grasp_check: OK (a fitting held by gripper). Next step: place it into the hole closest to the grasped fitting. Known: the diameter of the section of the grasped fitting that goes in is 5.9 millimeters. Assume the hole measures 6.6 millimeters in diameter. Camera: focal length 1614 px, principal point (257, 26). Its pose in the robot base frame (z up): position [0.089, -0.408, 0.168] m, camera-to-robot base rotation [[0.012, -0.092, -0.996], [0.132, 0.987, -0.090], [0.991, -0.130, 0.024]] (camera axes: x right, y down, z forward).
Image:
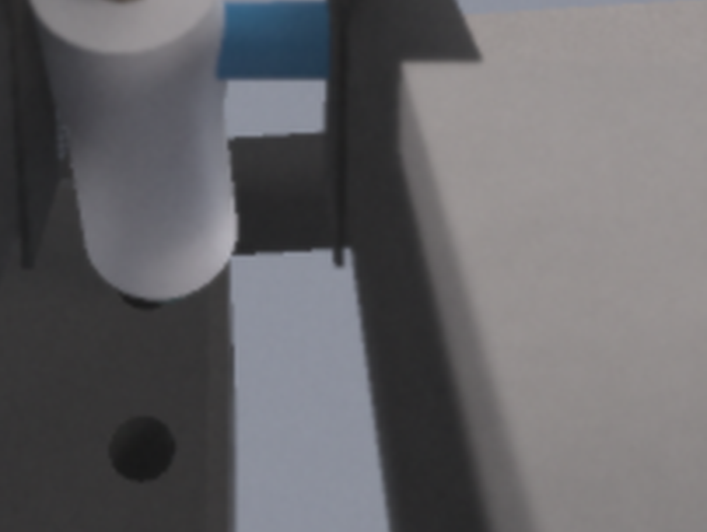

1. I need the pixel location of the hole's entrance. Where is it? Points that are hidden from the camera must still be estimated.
(147, 279)

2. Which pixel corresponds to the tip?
(168, 280)

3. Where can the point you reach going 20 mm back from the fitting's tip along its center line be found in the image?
(154, 185)

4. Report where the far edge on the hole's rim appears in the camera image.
(143, 251)

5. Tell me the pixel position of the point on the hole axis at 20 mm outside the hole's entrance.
(134, 196)

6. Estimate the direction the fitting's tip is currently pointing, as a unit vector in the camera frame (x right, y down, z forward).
[0.01, 0.56, 0.83]

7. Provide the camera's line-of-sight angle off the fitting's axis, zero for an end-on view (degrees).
25

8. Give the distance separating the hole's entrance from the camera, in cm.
17.2 cm

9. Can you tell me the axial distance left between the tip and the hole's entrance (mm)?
7.9

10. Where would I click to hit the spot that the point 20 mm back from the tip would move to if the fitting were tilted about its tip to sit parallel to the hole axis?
(157, 192)

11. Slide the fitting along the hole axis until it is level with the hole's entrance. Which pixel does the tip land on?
(171, 310)

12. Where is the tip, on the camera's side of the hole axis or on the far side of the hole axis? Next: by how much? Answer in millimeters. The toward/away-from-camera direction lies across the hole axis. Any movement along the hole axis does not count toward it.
3.8 mm to the camera's side

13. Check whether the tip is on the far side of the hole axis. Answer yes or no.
No

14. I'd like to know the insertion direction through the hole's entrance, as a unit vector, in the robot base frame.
[-0.89, 0.44, -0.05]

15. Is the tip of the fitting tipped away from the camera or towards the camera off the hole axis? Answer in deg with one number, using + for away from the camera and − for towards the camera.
-2

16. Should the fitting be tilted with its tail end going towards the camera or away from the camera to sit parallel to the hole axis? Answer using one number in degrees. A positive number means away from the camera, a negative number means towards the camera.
-2

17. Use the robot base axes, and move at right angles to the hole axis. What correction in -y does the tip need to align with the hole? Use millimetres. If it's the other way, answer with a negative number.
+3.4

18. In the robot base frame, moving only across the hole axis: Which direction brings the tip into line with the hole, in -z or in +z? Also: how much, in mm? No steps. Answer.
2.2 mm -z

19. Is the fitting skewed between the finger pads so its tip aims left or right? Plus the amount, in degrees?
1° right

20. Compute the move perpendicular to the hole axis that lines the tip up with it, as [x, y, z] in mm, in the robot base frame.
[-1.6, -3.4, -2.2]
